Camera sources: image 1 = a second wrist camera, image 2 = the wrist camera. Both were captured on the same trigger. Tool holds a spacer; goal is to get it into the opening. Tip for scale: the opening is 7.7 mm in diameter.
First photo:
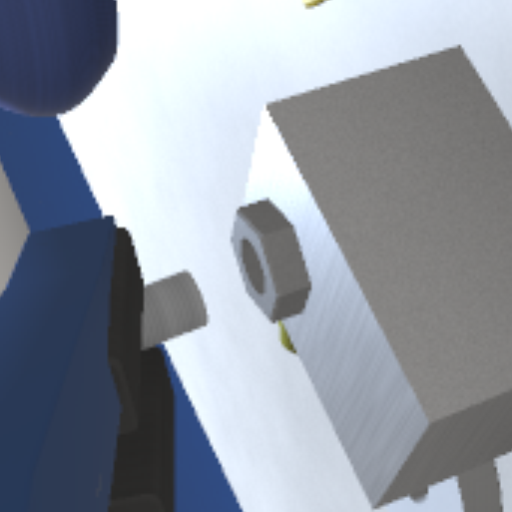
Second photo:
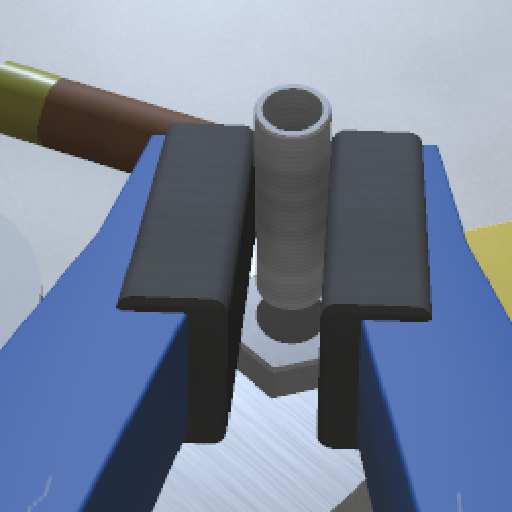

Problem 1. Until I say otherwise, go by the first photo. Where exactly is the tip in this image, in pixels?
(195, 297)

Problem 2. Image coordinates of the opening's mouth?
(252, 266)

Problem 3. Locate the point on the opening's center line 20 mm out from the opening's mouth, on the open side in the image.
(106, 316)

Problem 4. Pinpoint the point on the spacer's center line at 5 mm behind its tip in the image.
(158, 312)

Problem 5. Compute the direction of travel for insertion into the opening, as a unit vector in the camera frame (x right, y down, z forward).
[0.93, -0.29, 0.23]

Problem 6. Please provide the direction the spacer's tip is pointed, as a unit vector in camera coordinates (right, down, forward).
[0.92, -0.33, 0.24]

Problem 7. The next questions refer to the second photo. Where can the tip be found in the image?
(291, 281)

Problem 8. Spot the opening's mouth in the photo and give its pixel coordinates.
(291, 315)

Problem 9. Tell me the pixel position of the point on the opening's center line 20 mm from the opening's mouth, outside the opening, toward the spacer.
(298, 187)

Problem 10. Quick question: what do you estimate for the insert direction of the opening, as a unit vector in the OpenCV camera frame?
[-0.06, 0.77, 0.64]

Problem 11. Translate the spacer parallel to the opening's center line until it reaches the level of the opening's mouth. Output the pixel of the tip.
(288, 337)

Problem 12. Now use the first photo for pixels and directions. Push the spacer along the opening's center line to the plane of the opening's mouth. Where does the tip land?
(262, 275)

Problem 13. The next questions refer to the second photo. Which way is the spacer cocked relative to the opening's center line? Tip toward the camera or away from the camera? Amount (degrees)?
1° away

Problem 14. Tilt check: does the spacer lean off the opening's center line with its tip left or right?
right

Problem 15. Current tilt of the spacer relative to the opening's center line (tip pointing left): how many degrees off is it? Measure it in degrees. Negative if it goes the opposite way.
-2

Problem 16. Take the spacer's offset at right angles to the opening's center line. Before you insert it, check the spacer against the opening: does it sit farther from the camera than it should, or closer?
Closer

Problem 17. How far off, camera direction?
3.1 mm too close to the camera.
